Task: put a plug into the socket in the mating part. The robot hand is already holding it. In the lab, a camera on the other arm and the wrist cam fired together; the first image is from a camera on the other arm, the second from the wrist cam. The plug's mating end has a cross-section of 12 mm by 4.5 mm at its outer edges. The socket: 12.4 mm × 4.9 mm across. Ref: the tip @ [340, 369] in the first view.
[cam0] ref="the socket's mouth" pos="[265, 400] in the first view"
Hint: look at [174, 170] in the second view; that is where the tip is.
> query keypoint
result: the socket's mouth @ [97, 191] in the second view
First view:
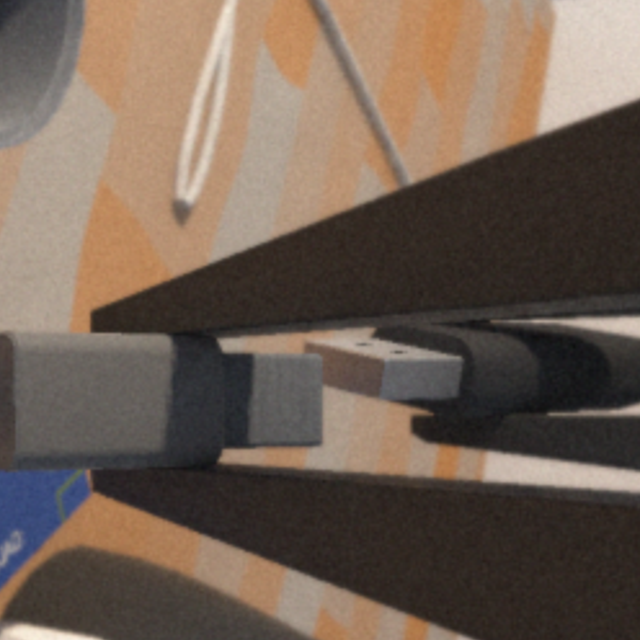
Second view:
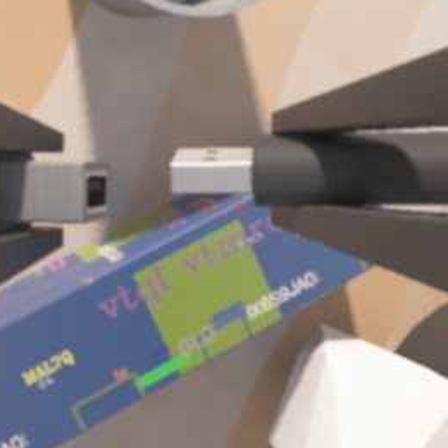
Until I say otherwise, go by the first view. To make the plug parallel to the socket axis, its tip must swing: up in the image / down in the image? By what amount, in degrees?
Up, 1°
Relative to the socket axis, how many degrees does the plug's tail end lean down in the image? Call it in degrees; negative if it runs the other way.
-1
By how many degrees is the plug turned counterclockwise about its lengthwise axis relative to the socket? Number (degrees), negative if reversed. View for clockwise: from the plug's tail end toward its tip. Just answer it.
12
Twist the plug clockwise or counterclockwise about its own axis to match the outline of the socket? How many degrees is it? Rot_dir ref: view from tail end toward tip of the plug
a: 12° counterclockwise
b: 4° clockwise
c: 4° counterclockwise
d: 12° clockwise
d
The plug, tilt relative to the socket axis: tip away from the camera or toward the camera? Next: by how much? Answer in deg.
Toward, 3°
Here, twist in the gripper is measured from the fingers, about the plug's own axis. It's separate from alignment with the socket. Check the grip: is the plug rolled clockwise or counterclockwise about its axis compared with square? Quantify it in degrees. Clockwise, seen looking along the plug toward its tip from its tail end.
Counterclockwise, 12°
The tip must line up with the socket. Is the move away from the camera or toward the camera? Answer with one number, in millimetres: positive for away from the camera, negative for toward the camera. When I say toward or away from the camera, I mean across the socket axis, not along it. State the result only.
-1.5
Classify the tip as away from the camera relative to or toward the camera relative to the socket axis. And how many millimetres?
Away, 1.5 mm
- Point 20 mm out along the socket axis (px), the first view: [408, 400]
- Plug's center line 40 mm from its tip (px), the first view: [574, 365]
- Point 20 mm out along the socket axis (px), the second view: [227, 193]
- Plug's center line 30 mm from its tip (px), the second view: [374, 167]
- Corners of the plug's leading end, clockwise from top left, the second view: [178, 148], [178, 176], [170, 193], [169, 163]
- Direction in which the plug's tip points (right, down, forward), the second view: [-0.99, 0.01, 0.11]
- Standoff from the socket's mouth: 11.7 mm
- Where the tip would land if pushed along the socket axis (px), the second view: [99, 169]
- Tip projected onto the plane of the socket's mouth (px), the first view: [255, 368]
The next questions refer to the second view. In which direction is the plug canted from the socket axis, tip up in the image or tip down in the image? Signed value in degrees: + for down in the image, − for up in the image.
1
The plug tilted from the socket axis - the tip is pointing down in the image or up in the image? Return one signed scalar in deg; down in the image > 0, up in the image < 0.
1
